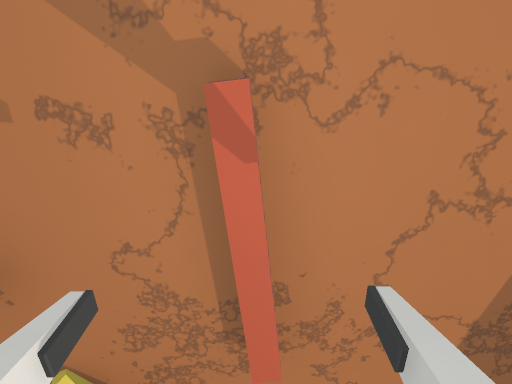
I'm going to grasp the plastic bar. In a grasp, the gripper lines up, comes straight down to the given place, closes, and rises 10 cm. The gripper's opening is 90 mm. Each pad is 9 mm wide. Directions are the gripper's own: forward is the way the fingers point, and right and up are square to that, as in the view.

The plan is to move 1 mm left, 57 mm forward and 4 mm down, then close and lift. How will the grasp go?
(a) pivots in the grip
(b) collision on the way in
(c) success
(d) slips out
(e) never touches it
c
